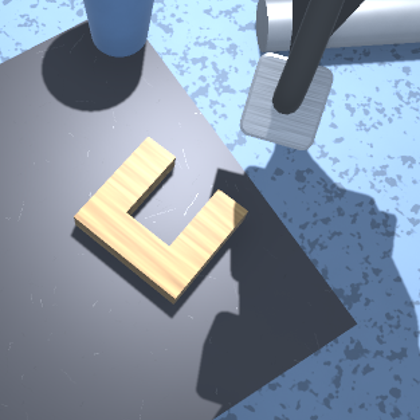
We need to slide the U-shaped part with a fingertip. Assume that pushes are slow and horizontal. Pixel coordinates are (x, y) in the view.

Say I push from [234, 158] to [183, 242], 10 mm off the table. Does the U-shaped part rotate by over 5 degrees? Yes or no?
Yes
